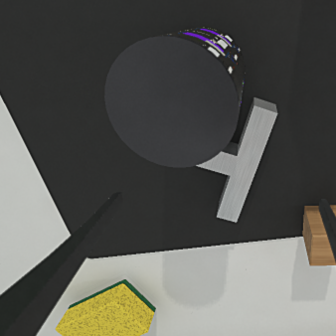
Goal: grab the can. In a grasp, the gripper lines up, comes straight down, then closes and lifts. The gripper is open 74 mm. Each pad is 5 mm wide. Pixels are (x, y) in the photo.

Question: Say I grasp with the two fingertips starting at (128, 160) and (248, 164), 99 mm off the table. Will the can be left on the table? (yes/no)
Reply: yes
